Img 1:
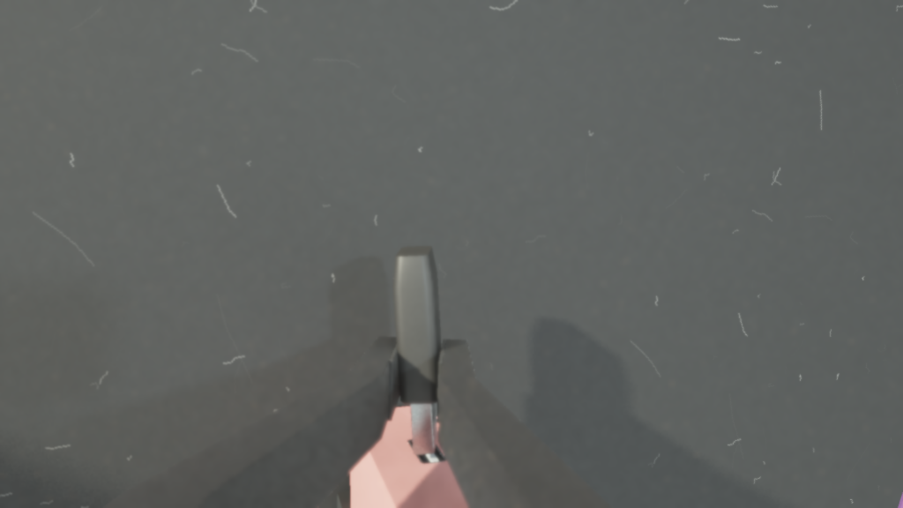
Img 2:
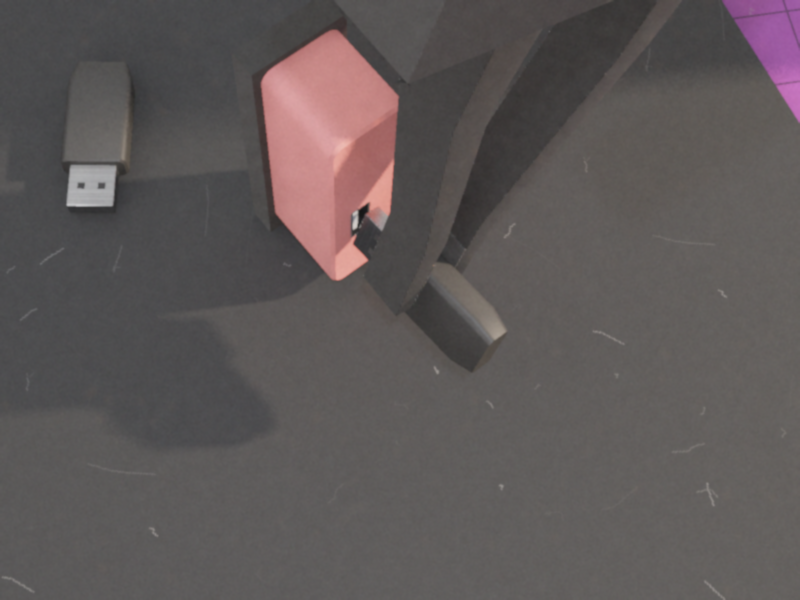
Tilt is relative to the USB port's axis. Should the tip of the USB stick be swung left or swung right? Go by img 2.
It should be swung right.

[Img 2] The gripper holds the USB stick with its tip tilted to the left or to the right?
The tip is tilted to the left.

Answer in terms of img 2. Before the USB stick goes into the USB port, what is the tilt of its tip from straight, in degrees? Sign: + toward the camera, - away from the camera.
+2°
